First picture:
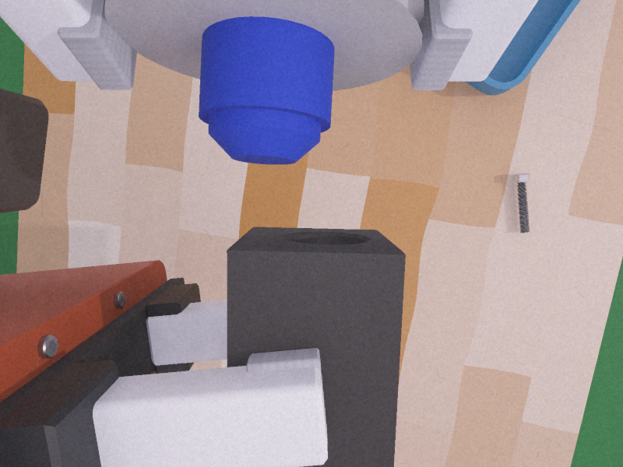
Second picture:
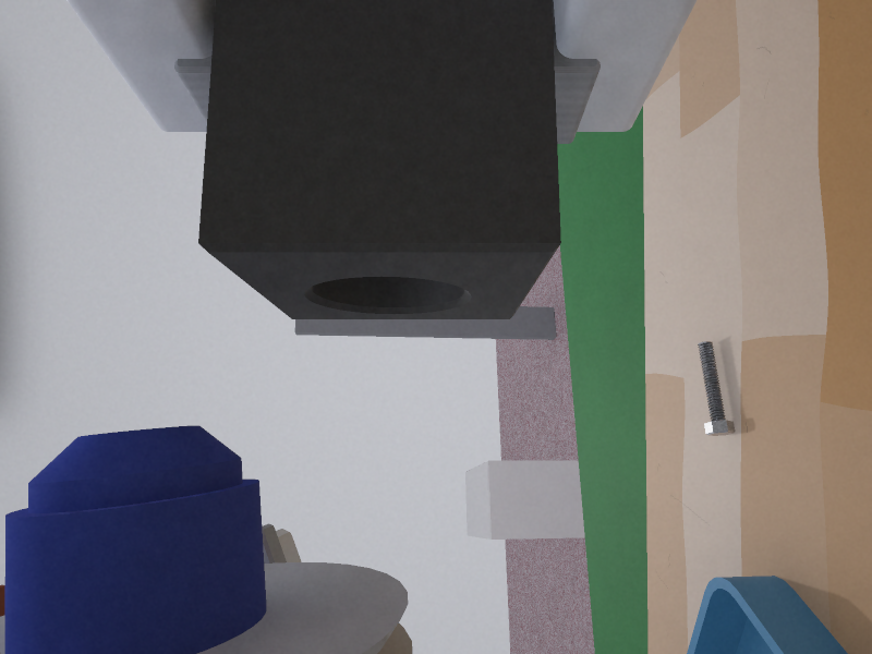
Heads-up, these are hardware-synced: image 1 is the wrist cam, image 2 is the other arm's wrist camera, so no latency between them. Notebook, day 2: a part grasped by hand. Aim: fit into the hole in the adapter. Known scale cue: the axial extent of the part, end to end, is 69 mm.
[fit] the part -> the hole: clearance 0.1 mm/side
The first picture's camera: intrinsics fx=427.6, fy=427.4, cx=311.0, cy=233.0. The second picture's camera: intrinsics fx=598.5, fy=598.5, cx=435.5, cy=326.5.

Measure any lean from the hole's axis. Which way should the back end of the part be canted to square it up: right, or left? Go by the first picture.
It should be canted left.

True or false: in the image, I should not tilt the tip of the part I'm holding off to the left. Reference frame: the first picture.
True

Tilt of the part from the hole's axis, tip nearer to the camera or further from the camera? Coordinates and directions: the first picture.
Nearer

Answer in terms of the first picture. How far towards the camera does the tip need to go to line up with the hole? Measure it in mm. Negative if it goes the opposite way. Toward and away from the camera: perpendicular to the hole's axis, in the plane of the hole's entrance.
-24.6

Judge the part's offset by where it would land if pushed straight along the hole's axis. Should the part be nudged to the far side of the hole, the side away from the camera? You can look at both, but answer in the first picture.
Yes

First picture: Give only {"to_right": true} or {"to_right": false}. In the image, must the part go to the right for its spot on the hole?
{"to_right": true}

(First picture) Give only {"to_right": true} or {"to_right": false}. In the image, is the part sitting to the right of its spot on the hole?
{"to_right": false}
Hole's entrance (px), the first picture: (326, 237)
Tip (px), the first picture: (263, 160)
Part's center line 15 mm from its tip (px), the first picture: (267, 75)
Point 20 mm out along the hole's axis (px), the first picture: (328, 153)
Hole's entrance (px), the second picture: (388, 297)
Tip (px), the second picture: (141, 431)
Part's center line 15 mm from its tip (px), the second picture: (145, 579)
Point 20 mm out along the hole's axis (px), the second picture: (386, 453)
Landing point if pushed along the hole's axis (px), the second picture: (154, 272)
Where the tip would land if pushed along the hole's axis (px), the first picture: (263, 255)

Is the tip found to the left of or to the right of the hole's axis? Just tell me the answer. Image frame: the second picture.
Left

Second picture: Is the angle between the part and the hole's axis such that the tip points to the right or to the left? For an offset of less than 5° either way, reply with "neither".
Left

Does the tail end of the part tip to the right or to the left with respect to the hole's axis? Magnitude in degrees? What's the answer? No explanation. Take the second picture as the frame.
Right, 6°
